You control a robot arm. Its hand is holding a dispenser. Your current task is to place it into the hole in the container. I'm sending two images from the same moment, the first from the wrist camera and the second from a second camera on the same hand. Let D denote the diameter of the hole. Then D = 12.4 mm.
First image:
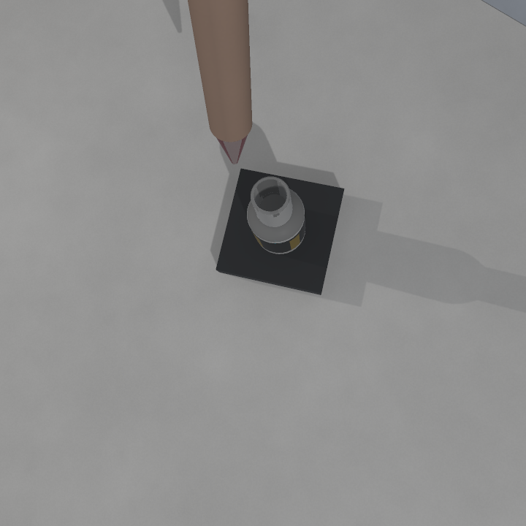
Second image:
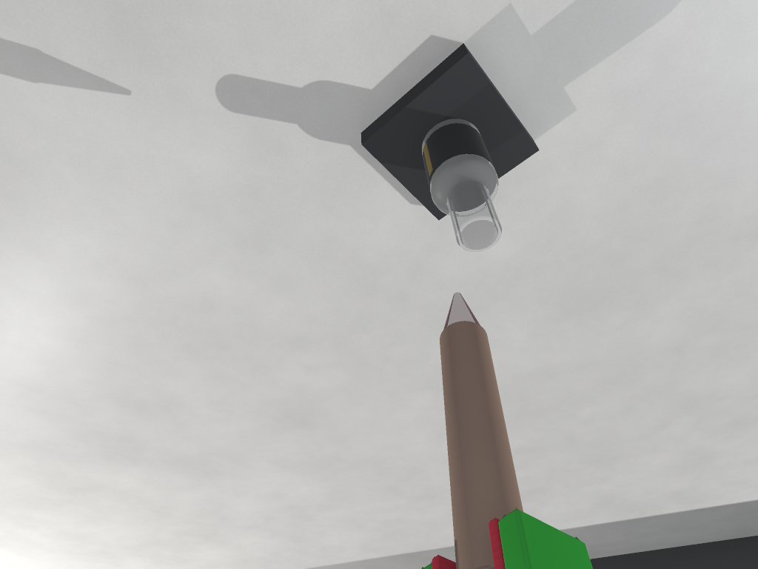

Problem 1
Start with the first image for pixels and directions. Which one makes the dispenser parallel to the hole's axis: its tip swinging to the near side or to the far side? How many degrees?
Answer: Far side, 9°
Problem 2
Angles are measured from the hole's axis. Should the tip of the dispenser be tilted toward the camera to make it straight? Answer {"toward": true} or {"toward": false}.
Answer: {"toward": false}
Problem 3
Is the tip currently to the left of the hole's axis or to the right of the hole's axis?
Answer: Left
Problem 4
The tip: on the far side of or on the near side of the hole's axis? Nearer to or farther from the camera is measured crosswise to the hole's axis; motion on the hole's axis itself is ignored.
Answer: Far side
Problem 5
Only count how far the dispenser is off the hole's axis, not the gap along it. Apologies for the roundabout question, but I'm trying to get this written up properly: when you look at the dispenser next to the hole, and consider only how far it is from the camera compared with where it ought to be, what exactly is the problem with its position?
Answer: It's too far from the camera
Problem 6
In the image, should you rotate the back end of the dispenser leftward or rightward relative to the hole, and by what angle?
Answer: Leftward, 9°
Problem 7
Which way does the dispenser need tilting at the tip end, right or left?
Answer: Right
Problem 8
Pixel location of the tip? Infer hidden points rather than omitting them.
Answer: [234, 161]
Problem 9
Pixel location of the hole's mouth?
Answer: [270, 195]
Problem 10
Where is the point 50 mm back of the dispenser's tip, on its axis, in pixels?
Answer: [223, 48]
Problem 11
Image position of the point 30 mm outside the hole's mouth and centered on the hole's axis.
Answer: [262, 167]
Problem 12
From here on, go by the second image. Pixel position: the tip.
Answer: [457, 295]
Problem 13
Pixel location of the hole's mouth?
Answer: [479, 235]
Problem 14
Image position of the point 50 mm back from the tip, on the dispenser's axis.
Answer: [475, 428]
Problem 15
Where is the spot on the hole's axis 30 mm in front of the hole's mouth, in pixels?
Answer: [500, 301]
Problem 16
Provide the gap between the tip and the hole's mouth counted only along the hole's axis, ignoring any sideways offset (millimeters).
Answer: 22.0 mm
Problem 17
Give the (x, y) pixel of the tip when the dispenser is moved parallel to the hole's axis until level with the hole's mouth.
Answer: [446, 248]
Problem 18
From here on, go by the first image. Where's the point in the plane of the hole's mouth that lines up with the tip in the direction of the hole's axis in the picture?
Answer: [243, 182]
